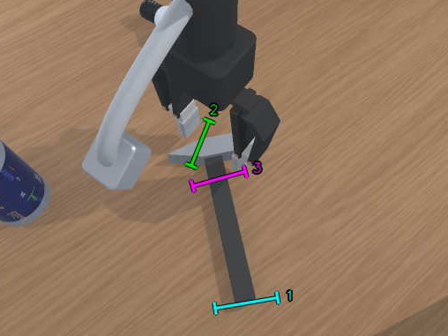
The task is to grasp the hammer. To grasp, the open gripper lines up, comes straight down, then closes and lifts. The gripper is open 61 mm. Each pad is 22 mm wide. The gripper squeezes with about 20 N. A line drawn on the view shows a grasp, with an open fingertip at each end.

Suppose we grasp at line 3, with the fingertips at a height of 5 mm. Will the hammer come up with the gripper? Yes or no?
Yes
